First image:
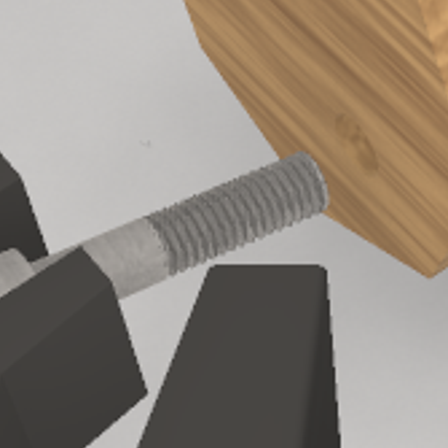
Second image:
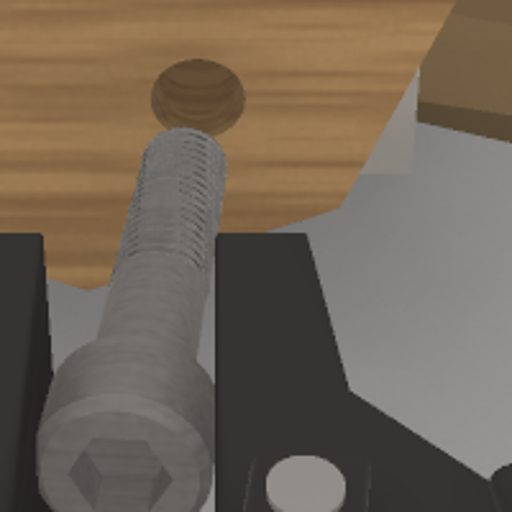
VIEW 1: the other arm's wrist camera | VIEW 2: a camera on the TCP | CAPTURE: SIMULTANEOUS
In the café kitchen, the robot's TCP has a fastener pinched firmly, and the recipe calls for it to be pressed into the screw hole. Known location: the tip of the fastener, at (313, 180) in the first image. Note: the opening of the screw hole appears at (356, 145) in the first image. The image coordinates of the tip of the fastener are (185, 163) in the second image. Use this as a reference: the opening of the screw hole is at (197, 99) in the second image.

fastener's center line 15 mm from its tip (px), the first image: (202, 227)
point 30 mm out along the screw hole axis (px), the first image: (144, 273)
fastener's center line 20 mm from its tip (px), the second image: (160, 283)
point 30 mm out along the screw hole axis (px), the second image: (195, 308)
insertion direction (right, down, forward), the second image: [0.00, -0.52, 0.85]
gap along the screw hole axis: 5.8 mm
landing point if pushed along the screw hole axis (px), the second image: (185, 128)
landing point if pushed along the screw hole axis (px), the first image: (352, 156)
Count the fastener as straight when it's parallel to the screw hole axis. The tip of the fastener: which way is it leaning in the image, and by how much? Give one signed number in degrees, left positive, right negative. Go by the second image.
-5°
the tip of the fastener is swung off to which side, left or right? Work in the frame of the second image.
right
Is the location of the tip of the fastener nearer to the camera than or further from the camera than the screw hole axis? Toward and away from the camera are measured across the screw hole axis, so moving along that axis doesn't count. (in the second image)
further
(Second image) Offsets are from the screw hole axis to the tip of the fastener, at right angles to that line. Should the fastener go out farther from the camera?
No
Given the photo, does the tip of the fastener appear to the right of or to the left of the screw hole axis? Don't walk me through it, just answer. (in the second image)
left
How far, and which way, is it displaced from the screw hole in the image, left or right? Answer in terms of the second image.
1.1 mm left
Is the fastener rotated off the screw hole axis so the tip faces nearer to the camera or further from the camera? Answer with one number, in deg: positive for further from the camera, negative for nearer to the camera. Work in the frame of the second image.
6
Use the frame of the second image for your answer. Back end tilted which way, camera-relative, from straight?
Toward the camera.
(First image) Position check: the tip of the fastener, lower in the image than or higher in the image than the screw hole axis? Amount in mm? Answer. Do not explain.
0.9 mm lower
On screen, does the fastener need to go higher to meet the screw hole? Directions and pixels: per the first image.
Yes
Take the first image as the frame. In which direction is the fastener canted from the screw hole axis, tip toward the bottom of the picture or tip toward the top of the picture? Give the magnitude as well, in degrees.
8 deg down
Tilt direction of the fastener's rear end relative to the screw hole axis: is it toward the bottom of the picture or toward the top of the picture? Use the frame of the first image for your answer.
up
